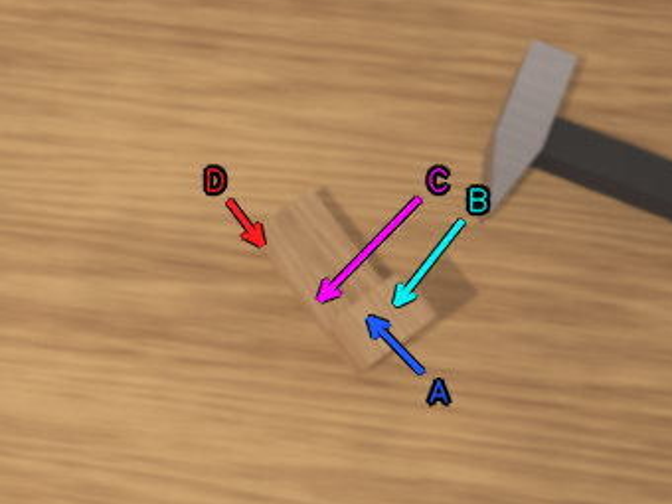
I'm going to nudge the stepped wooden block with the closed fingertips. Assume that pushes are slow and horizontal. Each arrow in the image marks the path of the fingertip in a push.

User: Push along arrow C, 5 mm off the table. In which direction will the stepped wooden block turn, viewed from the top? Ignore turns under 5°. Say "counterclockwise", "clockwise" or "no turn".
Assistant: counterclockwise
